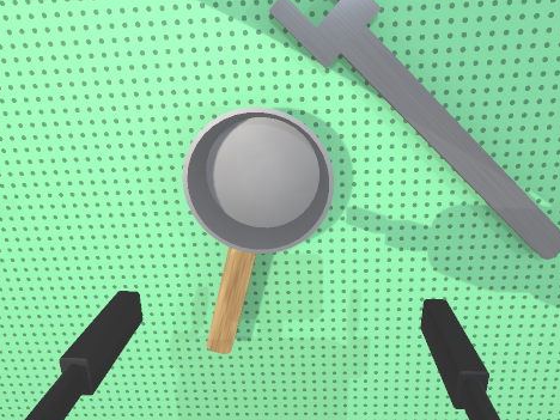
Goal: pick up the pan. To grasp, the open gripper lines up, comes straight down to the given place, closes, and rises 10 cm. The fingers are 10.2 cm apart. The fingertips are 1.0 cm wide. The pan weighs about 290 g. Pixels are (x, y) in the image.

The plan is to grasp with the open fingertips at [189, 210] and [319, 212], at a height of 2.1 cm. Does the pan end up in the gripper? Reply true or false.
false
